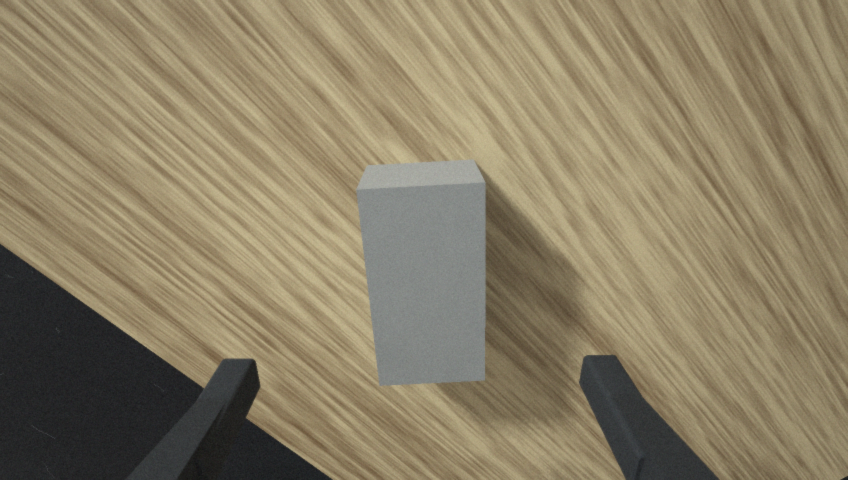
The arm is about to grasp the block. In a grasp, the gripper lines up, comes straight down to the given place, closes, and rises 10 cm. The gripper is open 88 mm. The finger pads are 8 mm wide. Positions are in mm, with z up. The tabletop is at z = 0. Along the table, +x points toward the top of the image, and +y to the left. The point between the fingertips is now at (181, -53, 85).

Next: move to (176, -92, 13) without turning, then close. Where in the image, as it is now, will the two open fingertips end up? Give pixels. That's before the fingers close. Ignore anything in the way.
(406, 268) and (611, 267)

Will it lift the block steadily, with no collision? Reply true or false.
false

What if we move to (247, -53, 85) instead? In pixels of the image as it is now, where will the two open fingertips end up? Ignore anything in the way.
(212, 123) and (623, 121)
